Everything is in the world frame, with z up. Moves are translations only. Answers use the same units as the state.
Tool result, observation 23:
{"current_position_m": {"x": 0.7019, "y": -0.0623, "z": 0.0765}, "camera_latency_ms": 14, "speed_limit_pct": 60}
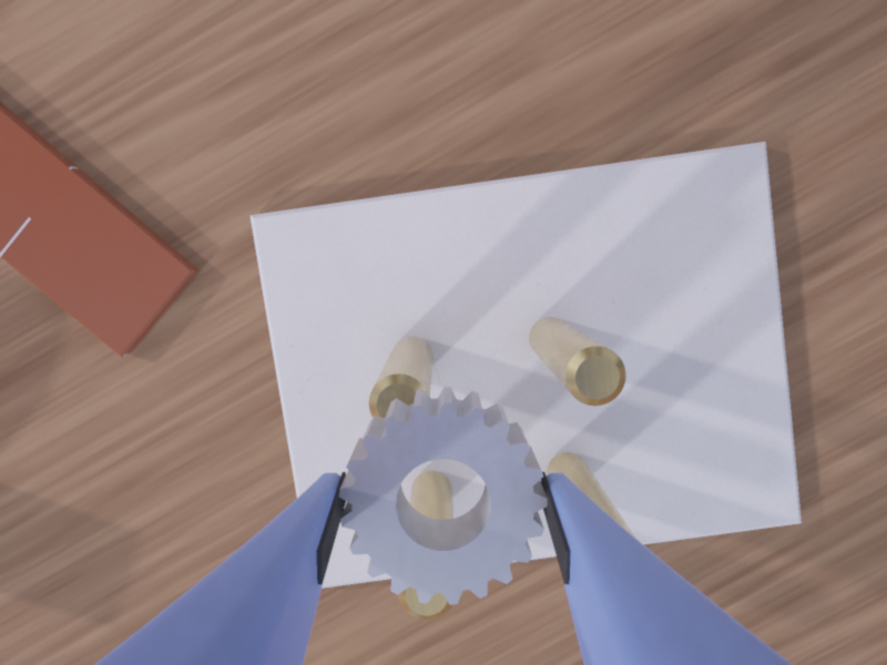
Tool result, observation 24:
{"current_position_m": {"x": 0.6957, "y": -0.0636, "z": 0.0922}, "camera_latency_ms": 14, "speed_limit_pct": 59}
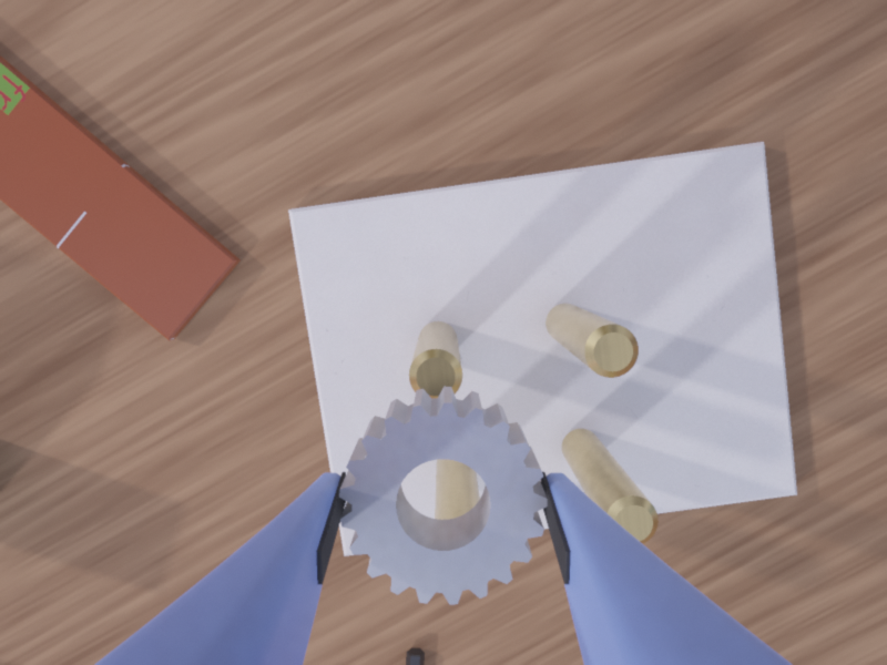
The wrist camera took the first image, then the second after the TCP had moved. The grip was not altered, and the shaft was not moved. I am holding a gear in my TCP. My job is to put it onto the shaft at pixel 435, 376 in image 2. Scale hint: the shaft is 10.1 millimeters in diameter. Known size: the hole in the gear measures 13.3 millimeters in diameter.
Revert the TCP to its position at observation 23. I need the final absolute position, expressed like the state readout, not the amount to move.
{"x": 0.7019, "y": -0.0623, "z": 0.0765}
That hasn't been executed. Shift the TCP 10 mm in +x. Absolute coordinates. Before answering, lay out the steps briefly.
Now at {"x": 0.6957, "y": -0.0636, "z": 0.0922}
Move by {"x": 0.0100, "y": 0.0000, "z": 0.0000}
x: 0.6957 + 0.0100 = 0.7057
y: -0.0636 + 0.0000 = -0.0636
z: 0.0922 + 0.0000 = 0.0922
Answer: {"x": 0.7057, "y": -0.0636, "z": 0.0922}
